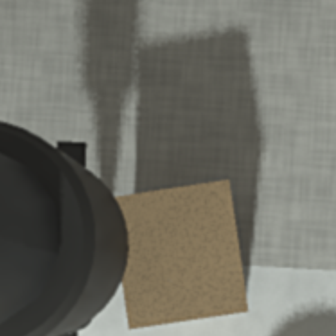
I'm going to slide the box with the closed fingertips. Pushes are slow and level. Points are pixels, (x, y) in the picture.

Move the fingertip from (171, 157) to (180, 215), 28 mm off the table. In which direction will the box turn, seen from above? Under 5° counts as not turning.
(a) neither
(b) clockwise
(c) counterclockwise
a
